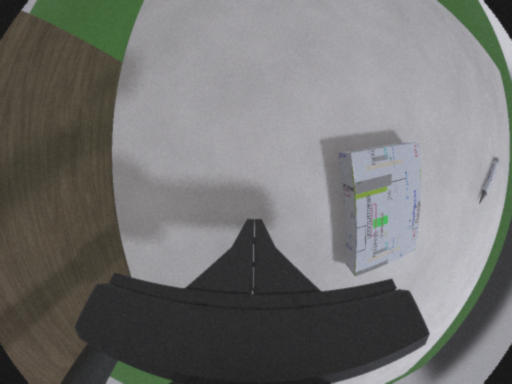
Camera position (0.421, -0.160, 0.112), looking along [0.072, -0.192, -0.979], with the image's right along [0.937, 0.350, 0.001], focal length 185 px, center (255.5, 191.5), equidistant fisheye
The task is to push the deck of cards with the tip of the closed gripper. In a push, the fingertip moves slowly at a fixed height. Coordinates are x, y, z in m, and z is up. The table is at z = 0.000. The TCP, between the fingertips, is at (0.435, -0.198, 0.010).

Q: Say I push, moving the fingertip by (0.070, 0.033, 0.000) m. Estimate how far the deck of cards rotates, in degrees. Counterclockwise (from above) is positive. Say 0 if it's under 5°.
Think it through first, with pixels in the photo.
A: The push goes from (254, 223) to (370, 210).
In the photo, it goes mostly right.
The center of mass is at (385, 208).
The push's line passes through the center of mass.
Pushing right, through the center of mass, slides it with almost no turn.
Answer: 0
